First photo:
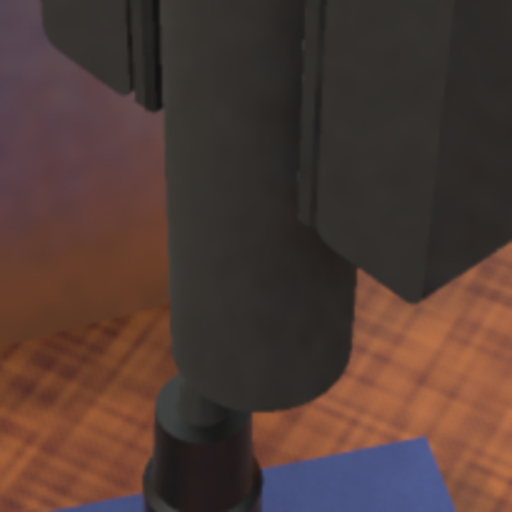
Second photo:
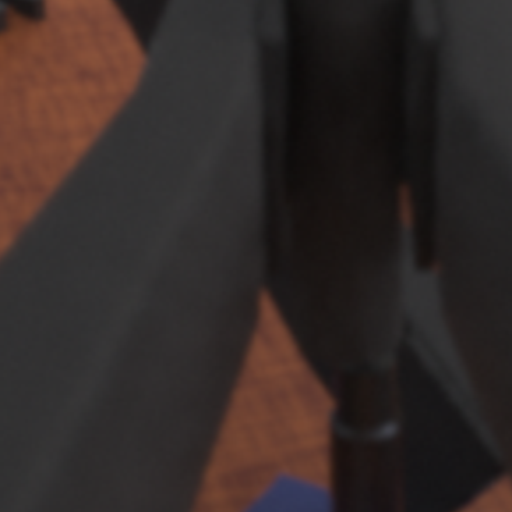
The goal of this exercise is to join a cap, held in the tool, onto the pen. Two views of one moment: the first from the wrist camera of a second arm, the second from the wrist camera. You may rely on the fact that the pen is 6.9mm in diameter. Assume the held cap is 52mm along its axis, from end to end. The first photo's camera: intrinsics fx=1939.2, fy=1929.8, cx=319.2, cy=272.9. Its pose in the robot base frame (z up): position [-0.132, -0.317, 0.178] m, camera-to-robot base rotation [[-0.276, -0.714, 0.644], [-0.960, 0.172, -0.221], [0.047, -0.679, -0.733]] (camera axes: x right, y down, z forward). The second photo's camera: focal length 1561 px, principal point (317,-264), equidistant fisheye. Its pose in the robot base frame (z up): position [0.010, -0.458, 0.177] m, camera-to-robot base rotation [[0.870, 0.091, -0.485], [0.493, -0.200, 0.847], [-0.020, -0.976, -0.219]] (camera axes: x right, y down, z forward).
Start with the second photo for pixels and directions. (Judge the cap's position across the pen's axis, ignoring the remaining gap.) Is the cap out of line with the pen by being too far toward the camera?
Yes
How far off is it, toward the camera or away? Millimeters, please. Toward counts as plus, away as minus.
+3.2 mm
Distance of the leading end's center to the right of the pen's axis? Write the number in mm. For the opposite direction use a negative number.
-1.9
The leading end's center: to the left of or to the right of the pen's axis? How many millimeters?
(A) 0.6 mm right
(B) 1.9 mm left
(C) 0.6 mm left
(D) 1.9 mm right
B
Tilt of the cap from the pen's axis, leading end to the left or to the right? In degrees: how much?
1 deg left
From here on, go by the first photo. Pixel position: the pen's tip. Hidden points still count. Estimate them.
(203,356)
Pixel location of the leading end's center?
(261,345)
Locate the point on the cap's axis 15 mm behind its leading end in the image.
(264,175)
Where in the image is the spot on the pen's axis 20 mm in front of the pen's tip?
(204,123)
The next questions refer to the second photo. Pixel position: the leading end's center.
(346,335)
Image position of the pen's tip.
(364,319)
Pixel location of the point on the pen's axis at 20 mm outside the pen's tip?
(363,151)
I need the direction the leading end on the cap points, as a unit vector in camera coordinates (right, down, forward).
[0.01, 0.98, 0.21]
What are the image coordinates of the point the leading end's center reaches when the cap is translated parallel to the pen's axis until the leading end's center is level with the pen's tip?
(346,336)
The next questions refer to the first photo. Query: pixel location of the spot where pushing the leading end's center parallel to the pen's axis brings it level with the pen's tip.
(261,347)
